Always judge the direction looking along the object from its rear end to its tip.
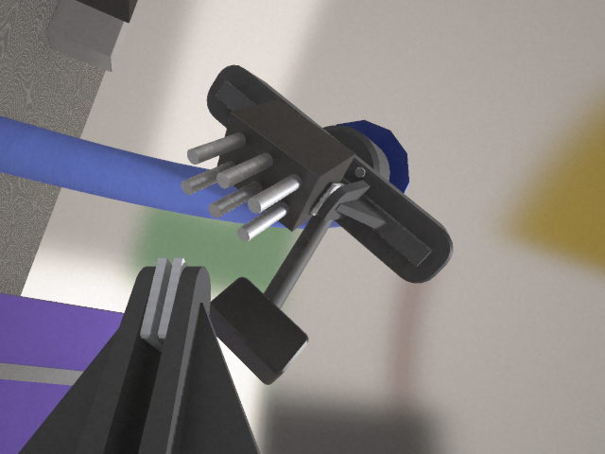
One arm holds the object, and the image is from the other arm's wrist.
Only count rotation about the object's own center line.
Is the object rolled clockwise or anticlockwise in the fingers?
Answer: Clockwise
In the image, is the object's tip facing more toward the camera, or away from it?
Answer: Toward
